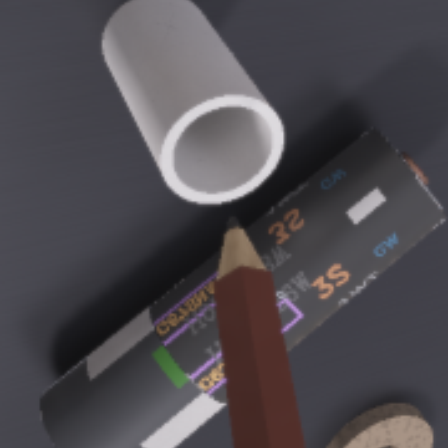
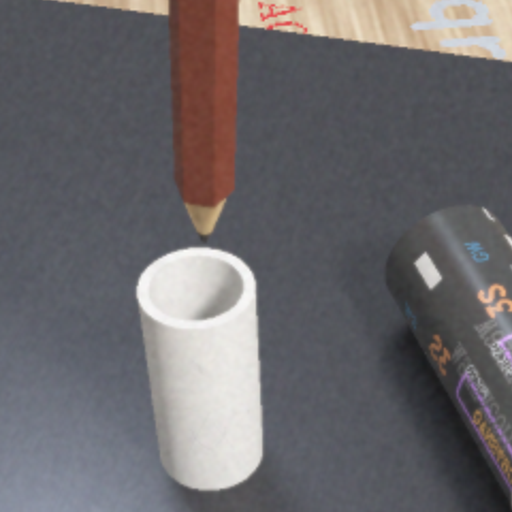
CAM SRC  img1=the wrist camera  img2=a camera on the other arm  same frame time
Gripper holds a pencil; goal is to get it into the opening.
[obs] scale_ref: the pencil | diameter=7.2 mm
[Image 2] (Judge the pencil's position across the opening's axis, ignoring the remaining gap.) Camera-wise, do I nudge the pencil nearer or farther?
farther
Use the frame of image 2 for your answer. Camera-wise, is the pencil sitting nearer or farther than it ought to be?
nearer
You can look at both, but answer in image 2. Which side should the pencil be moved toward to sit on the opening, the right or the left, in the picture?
left
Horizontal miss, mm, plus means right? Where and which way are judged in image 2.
2 mm
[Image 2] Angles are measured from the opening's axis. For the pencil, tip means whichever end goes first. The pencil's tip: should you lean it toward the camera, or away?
toward
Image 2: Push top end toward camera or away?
away
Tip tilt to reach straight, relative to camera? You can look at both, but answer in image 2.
13° toward the camera.
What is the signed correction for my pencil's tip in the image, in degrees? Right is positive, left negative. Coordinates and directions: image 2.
3°
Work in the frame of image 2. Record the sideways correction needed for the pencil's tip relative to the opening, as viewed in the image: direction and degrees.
Right, 3°
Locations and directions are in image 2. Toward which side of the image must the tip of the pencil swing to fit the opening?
Right
